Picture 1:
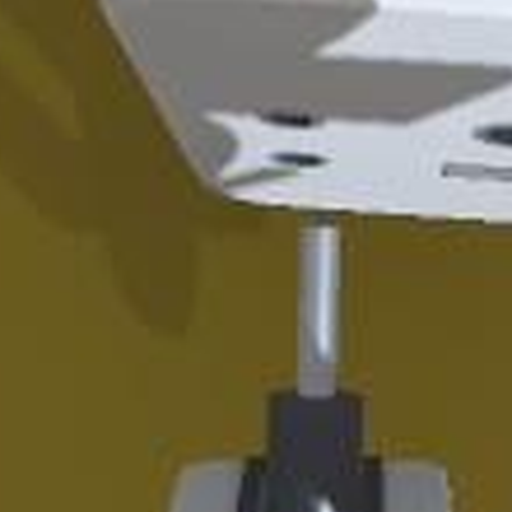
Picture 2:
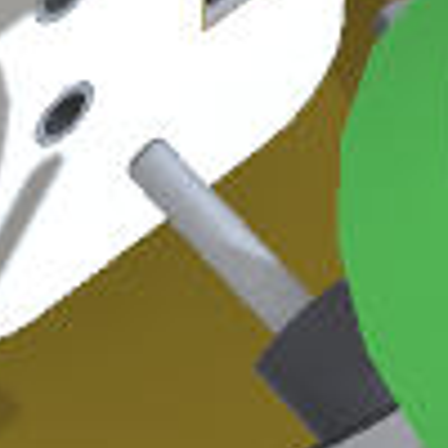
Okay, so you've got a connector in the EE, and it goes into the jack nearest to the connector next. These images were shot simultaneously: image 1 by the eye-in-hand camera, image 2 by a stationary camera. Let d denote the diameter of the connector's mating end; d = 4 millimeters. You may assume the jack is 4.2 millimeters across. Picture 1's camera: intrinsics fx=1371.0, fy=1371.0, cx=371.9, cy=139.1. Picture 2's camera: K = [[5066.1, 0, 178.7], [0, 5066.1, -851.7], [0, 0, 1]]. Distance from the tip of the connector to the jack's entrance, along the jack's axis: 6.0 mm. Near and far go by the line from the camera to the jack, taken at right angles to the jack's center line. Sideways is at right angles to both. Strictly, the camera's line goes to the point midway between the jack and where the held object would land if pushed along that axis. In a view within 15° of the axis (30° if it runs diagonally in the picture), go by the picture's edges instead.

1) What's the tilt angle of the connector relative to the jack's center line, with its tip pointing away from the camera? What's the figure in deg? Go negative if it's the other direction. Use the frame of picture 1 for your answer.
-15
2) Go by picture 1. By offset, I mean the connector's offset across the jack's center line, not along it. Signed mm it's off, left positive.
-2.7 mm
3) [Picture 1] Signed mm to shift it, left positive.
2.7 mm
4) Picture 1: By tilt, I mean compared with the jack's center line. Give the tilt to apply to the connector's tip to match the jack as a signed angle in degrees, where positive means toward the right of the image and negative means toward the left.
+3°
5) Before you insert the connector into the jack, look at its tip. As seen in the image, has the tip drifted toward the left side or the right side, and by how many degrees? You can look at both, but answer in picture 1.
The left side, 3 degrees
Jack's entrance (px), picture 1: (299, 159)
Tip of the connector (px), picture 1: (320, 221)
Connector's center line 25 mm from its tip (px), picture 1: (313, 466)
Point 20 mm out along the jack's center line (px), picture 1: (281, 356)
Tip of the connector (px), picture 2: (141, 152)
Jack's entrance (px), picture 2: (64, 113)
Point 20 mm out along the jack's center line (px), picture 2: (241, 275)
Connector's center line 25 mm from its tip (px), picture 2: (364, 392)
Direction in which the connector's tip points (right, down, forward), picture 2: [-0.68, -0.66, 0.31]
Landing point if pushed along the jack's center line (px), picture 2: (89, 104)
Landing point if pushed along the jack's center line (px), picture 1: (325, 164)
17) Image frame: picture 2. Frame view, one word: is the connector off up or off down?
up
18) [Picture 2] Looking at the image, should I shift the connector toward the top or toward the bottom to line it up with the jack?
Shift it toward the bottom of the image.
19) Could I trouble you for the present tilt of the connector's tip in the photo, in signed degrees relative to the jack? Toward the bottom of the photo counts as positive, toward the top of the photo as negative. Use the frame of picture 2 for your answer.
-5°
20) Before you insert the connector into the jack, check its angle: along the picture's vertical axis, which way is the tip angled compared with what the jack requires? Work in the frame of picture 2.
Up
